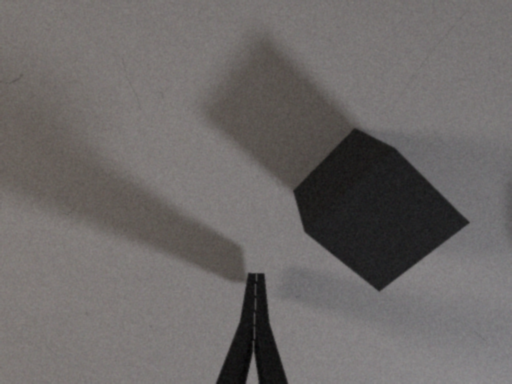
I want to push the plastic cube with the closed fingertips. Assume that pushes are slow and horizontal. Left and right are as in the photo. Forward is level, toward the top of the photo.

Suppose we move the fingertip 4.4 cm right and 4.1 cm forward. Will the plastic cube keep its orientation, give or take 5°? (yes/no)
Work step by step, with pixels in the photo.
The push goes from [255, 288] to [352, 216].
In the photo, it goes mostly right.
The center of mass is at [366, 204]. Projected to the push's height, it's at [358, 194].
The push's line passes below the center of mass.
Pushing right, below the center of mass, turns it counterclockwise.
Answer: no

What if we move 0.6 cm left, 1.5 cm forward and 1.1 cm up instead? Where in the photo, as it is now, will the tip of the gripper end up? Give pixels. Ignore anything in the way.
[241, 278]
